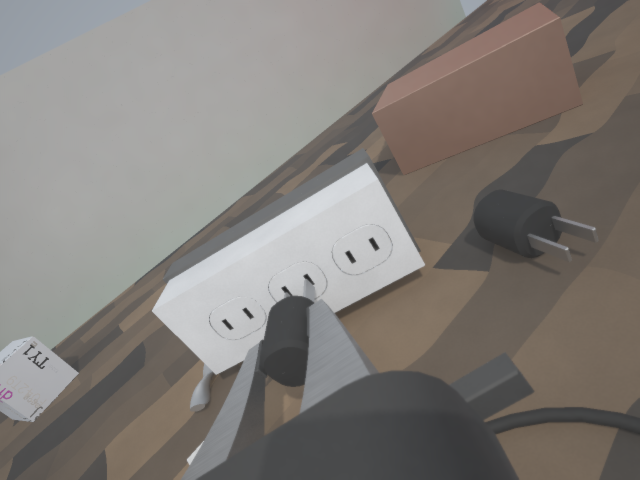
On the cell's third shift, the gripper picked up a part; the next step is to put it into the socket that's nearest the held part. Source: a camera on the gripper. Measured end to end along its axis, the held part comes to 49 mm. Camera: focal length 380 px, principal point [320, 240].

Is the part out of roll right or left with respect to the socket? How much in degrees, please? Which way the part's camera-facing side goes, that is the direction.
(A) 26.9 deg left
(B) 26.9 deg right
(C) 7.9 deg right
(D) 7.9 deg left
D
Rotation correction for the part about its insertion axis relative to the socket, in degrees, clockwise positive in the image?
+7.9
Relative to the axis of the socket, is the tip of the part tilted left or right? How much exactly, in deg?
Right, 3.9 deg
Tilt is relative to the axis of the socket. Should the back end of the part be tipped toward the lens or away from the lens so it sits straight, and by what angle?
Toward the lens, 4.0°
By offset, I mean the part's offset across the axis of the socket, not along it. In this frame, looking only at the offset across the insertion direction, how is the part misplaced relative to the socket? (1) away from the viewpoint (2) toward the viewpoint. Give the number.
1
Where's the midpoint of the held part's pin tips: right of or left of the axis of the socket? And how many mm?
Right, 0.8 mm
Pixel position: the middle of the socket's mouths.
[297, 286]
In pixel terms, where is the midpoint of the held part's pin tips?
[299, 289]
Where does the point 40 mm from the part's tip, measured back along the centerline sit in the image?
[293, 350]
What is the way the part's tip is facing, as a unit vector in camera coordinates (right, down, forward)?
[0.01, -0.49, 0.87]
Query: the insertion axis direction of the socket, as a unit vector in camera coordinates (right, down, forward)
[-0.06, -0.43, 0.90]
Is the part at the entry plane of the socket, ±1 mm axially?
Yes
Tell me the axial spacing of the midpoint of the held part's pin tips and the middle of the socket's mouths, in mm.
0.8 mm
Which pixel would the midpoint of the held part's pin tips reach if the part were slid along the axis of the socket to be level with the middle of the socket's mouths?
[299, 288]
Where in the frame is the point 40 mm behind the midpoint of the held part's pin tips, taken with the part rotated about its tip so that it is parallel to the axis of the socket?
[300, 345]
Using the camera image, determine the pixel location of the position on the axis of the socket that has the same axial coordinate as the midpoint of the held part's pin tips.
[297, 286]
